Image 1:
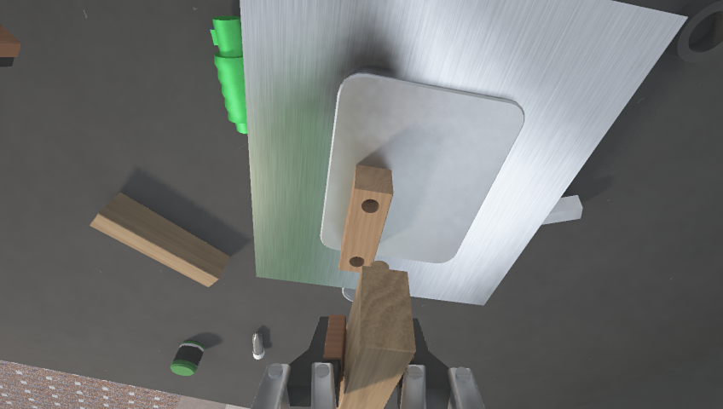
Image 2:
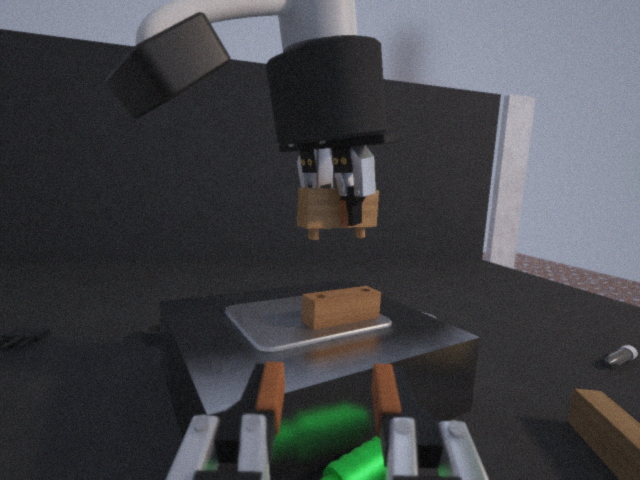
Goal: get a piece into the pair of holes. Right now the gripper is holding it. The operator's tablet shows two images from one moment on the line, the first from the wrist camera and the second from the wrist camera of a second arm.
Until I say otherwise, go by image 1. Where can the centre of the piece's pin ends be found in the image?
[368, 298]

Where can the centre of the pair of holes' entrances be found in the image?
[363, 236]

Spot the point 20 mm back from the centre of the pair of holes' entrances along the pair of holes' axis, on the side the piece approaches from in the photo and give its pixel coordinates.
[362, 264]

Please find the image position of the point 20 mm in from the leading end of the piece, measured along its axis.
[368, 343]

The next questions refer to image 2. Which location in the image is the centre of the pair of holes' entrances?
[342, 292]

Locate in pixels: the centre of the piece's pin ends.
[337, 238]

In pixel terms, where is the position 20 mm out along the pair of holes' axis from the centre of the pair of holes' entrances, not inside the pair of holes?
[344, 268]

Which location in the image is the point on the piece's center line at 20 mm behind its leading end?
[338, 212]

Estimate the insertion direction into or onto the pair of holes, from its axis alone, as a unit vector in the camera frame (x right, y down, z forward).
[-0.04, 0.99, 0.15]

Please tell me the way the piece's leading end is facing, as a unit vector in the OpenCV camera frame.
[-0.04, 0.99, 0.15]

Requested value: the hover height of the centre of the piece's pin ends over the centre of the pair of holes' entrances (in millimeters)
44

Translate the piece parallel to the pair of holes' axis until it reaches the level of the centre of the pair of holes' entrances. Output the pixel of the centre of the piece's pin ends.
[334, 293]

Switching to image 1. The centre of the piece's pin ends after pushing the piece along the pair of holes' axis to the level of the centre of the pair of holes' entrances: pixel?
[369, 228]

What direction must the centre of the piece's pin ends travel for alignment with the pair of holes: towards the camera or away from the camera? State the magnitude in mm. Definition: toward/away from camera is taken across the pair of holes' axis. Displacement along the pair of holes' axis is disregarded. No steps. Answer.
6 mm away

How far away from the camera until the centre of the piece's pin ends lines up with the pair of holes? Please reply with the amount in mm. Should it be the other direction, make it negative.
6

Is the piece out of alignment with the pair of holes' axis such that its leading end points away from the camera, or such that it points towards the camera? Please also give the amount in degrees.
0.0°

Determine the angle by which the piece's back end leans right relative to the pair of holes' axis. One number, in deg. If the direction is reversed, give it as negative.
-0.1

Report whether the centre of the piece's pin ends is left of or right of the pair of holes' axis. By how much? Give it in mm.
3 mm right

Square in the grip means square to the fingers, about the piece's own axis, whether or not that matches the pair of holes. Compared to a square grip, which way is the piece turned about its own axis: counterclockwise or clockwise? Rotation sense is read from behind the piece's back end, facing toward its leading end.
Clockwise

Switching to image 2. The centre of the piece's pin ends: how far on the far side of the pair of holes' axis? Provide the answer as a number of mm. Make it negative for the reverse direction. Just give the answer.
-2

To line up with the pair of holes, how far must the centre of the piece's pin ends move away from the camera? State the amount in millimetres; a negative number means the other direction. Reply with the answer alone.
2
